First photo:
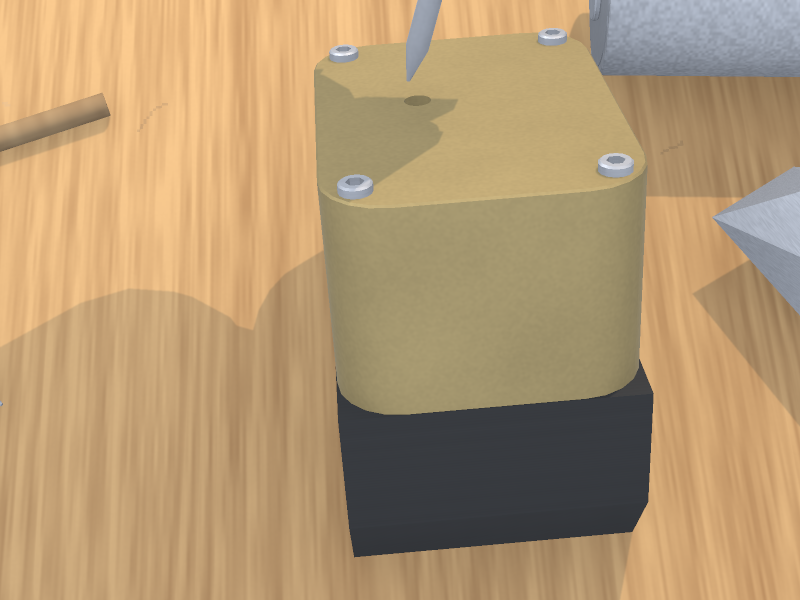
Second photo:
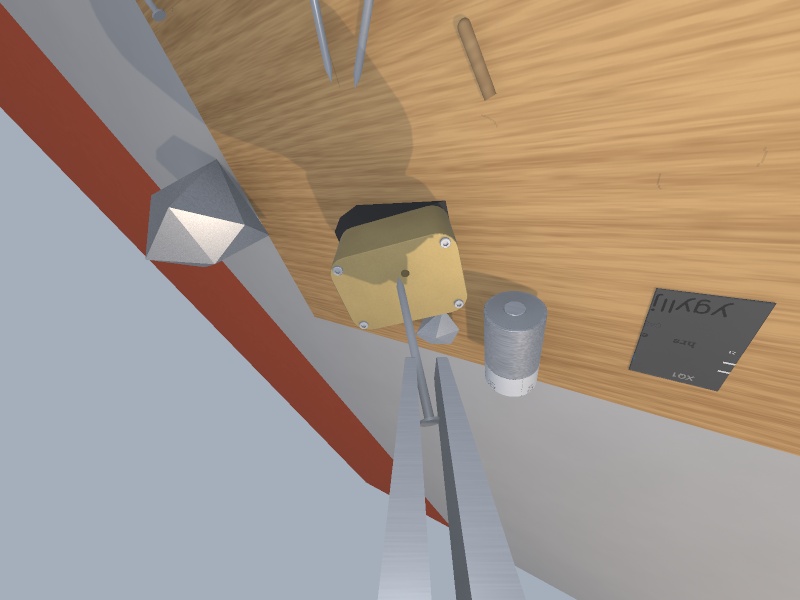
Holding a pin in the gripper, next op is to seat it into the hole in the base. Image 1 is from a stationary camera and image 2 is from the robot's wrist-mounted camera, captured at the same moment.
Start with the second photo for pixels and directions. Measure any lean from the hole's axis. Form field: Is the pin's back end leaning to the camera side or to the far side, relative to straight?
The back end leans 17° to the far side.

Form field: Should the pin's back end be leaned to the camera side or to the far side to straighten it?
The back end should be leaned 17° to the camera side.

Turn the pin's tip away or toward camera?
away

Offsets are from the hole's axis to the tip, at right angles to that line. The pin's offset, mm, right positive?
-3.4 mm

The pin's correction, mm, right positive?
3.4 mm

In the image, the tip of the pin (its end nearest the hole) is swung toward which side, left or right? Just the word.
left

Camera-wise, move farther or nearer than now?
Farther

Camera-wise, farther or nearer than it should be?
Nearer

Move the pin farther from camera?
Yes
